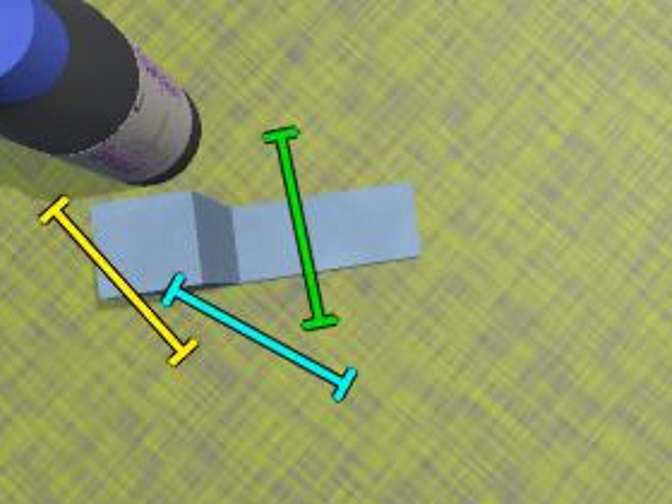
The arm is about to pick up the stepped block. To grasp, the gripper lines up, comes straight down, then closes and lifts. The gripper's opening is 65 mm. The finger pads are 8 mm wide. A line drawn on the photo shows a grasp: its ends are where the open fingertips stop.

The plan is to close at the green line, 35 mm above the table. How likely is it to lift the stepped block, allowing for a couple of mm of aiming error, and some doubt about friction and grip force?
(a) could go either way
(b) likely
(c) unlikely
c
